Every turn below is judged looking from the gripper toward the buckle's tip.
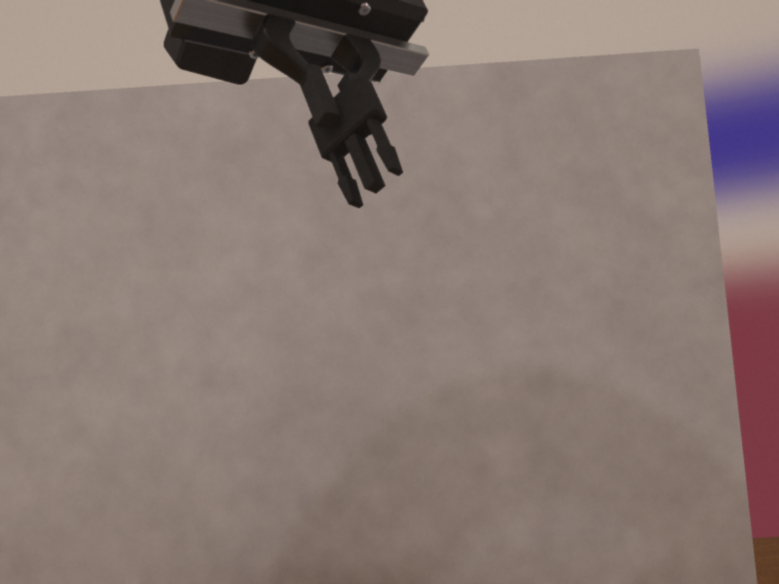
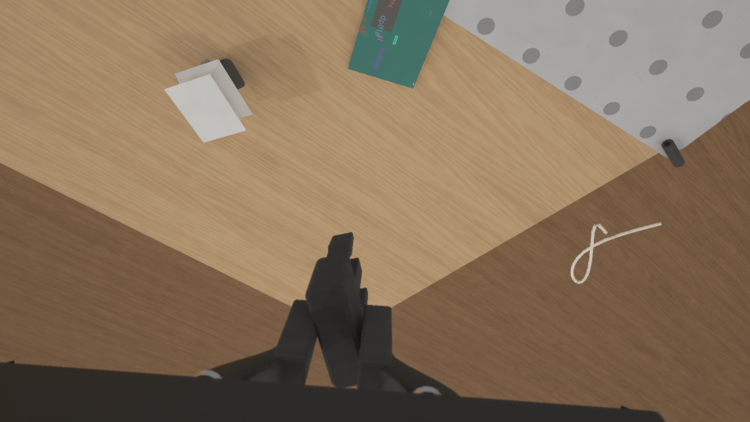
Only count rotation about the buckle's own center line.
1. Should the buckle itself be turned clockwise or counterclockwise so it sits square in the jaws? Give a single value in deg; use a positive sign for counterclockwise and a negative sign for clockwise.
-17

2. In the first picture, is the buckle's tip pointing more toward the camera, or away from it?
toward
